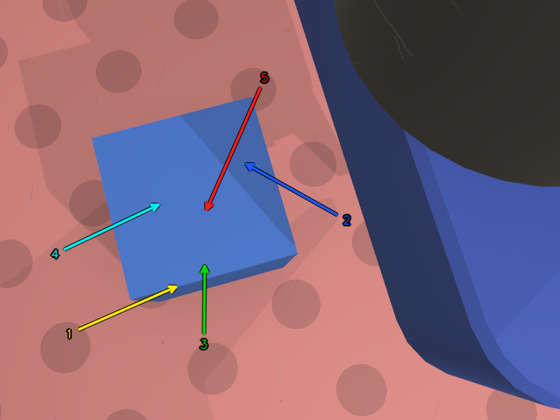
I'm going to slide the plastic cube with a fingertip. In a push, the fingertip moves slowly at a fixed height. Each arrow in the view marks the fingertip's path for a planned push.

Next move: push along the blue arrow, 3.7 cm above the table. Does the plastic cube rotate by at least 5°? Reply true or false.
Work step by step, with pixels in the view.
The push goes from (336, 214) to (246, 164).
In the view, it goes mostly left.
The center of mass is at (200, 211). Projected to the push's height, it's at (198, 206).
The push's line passes above the center of mass.
Pushing left, above the center of mass, turns it counterclockwise.
Answer: true
